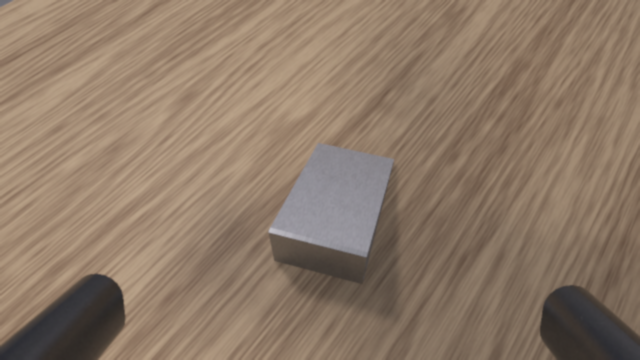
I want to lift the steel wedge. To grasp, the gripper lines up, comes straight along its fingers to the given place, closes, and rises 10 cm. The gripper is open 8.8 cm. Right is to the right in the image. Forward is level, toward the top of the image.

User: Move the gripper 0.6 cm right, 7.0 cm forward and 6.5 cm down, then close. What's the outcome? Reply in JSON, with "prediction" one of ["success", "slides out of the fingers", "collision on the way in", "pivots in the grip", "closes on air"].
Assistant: {"prediction": "success"}

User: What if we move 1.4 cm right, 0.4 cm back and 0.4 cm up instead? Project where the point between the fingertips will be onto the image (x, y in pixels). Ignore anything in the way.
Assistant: (402, 322)

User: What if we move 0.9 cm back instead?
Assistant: (330, 353)

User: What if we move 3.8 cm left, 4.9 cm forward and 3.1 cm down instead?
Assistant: (212, 199)

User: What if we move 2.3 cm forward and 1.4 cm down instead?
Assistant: (328, 246)
